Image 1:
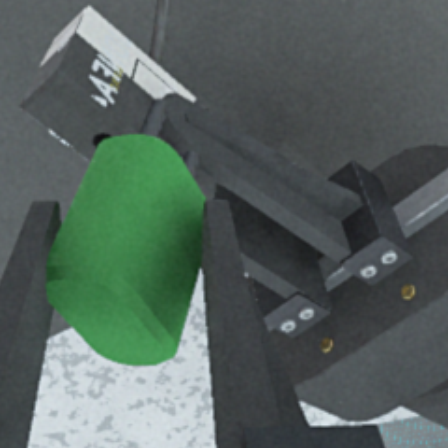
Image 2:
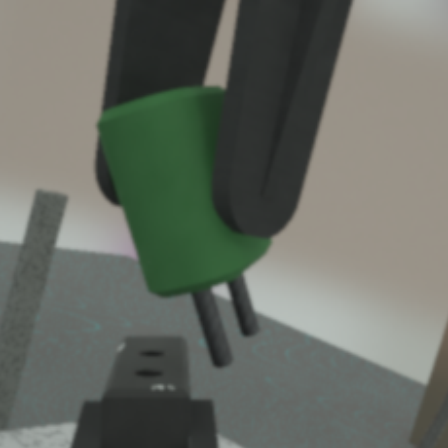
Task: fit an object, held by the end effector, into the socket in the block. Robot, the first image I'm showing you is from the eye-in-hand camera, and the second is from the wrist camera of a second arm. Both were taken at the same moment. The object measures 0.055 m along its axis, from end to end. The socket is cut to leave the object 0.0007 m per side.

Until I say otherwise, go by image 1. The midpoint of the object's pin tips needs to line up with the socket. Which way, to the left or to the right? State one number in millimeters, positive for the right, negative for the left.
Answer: -10.0
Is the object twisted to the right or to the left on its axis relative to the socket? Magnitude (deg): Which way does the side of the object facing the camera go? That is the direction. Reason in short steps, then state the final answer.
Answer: Across its tip, its midline runs from (170, 130) to (184, 128)
Matched to the socket, that would run from (172, 133) to (182, 126)
So it's rolled about 24° to the right
=> right, 24°
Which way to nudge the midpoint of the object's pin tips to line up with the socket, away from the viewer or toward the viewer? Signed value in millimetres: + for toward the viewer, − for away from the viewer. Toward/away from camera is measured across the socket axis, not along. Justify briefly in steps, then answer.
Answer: Image 1: tip at (177, 129), socket at (130, 165)
Image 2: tip at (238, 348), socket at (151, 362)
Let g be the gap along the axis, d the offset away from image 1's camera, and s the offset to the right in image 1
s ≈ 10.0 mm
In image 1 it looks -11.1 mm out along the axis: 0.59 g + 0.81 d - 0.03 s = -11.1
In image 2 it looks 2.9 mm out along the axis: 0.98 g - 0.11 d - 0.19 s = 2.9
Solving: g = 3.1 mm, d = -15.6 mm
=> -15.6
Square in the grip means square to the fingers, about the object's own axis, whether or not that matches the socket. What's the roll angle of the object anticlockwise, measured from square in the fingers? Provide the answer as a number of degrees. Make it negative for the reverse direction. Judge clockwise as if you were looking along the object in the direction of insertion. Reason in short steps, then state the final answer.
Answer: Across its tip, its midline runs from (170, 130) to (184, 128)
Square in the fingers, that would run from (169, 128) to (185, 131)
So it's rolled about 27° anticlockwise
=> 27
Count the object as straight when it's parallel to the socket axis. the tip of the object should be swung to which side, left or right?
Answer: left
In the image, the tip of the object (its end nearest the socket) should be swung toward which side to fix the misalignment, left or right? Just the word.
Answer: left
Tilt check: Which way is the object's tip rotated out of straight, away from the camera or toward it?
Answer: The tip is rotated 16° toward the camera.
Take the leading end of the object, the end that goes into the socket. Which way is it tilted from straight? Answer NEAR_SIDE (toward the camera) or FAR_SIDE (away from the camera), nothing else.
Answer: NEAR_SIDE
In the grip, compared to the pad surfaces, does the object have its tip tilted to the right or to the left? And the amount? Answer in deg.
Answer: right, 16°
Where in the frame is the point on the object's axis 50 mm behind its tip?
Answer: (113, 304)
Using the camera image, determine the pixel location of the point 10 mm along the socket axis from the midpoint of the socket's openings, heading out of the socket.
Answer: (125, 187)
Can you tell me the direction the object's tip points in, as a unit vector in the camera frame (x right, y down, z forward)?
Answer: [0.22, -0.66, 0.72]
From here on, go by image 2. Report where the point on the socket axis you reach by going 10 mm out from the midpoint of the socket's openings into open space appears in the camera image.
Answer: (151, 315)
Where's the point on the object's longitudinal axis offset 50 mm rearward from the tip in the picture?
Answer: (169, 121)
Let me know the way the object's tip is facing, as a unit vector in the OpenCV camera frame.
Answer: [0.28, 0.95, 0.15]
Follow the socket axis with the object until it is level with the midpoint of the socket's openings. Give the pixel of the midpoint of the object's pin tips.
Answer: (237, 362)
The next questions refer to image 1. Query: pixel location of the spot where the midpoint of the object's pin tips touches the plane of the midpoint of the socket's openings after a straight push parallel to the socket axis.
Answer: (178, 123)
